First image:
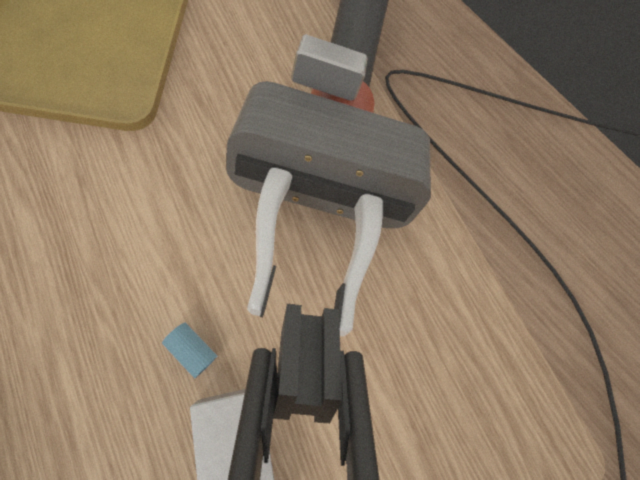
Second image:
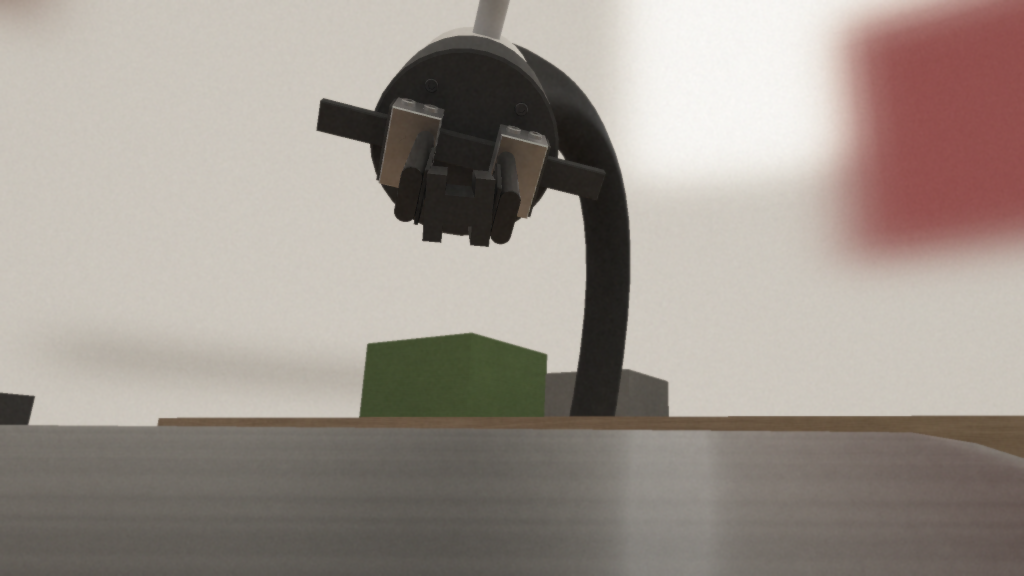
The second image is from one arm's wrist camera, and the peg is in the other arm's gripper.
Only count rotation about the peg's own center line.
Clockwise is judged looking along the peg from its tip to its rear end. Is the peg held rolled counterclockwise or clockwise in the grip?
counterclockwise

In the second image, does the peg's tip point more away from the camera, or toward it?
toward
